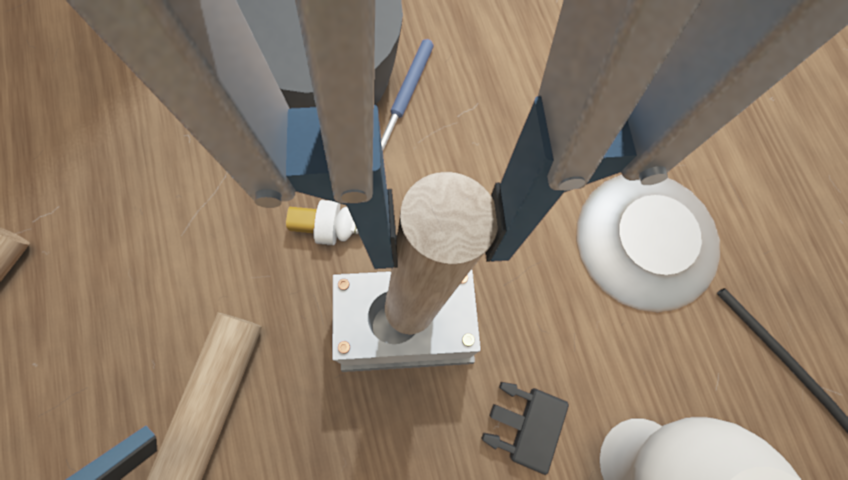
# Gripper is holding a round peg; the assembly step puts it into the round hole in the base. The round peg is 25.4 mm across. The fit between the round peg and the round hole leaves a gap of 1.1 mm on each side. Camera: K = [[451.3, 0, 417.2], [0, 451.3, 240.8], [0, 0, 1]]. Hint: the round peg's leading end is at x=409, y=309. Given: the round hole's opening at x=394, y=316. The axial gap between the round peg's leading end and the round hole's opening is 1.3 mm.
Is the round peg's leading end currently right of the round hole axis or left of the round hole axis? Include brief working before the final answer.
Tip at x=409, y=309, round hole at x=394, y=316
Gap along the axis ≈ 1.3 mm
Pushed straight in, it lands at x=409, y=309
Its miss has a component of 15.2 px right
Scale that way ≈ 1.96 px/mm
Offset = 15.2 / 1.96 = 7.8 mm
Final answer: right

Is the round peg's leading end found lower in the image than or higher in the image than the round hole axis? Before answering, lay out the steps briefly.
Tip at x=409, y=309, round hole at x=394, y=316
Gap along the axis ≈ 1.3 mm
Pushed straight in, it lands at x=409, y=309
Its miss has a component of 7.0 px up in the image
Scale that way ≈ 1.95 px/mm
Offset = 7.0 / 1.95 = 3.6 mm
Final answer: higher
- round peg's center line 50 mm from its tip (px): x=420, y=284
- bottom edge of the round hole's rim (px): x=394, y=344
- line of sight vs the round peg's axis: 12°
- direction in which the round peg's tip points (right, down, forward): [-0.10, 0.34, 0.94]
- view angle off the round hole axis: 10°
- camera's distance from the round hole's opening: 23.3 cm
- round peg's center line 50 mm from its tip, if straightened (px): x=409, y=285
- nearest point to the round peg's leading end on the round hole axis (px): x=394, y=316
